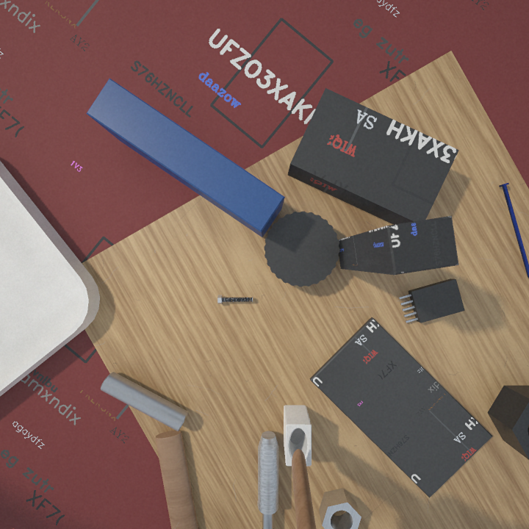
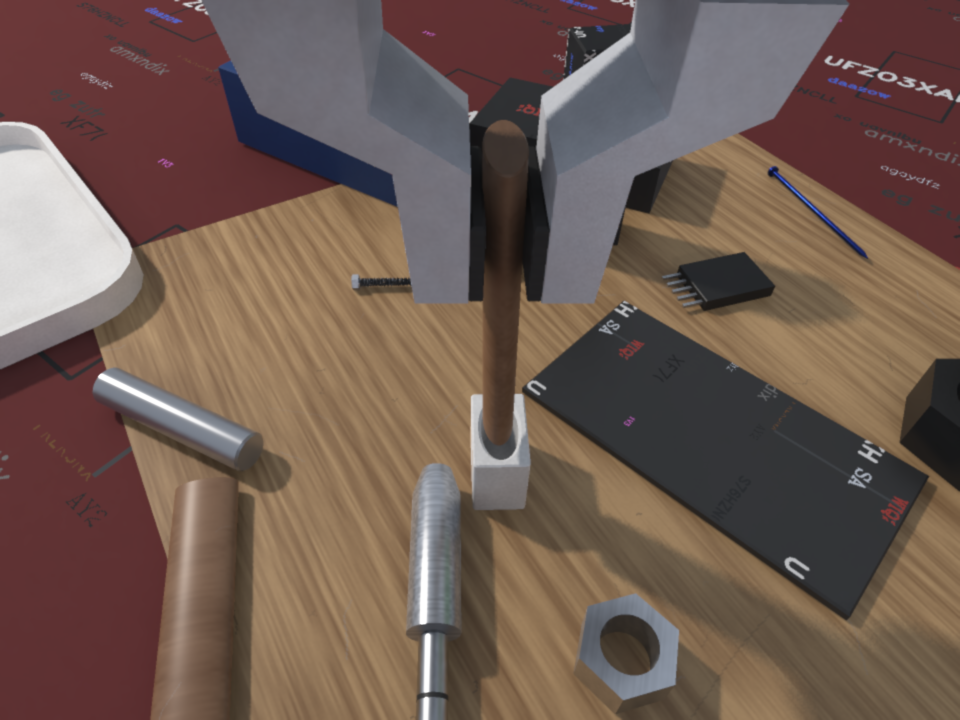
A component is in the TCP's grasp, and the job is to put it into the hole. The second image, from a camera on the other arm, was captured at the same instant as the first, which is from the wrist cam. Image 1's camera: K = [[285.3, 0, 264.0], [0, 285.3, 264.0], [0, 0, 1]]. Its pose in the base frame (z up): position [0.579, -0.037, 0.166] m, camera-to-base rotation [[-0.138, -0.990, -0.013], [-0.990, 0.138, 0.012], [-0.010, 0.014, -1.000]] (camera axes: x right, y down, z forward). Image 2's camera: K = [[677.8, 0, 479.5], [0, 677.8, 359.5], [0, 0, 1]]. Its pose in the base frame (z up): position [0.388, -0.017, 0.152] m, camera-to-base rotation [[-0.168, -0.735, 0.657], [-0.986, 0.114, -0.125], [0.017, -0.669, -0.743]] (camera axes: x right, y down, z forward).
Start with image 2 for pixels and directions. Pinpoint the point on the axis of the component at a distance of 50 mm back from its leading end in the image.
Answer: (502, 249)

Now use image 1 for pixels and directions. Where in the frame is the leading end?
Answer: (298, 463)

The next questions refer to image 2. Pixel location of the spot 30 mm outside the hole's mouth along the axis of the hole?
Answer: (505, 342)

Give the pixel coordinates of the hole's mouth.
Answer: (499, 428)

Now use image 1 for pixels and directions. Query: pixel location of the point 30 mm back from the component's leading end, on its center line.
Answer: (305, 522)

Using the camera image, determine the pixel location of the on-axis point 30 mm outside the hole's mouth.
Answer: (306, 493)

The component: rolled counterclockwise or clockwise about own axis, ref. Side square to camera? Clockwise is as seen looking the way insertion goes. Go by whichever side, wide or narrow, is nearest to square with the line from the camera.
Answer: clockwise

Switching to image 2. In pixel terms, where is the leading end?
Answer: (497, 418)

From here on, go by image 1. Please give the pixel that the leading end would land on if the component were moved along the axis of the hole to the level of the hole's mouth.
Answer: (296, 452)

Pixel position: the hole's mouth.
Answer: (298, 445)

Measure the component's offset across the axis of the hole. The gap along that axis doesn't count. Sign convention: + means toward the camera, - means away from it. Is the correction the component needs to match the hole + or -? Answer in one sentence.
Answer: The correction is +.

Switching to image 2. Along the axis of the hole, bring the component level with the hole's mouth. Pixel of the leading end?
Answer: (496, 439)

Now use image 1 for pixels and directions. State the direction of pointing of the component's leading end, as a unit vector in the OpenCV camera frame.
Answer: [0.03, -0.04, 1.00]
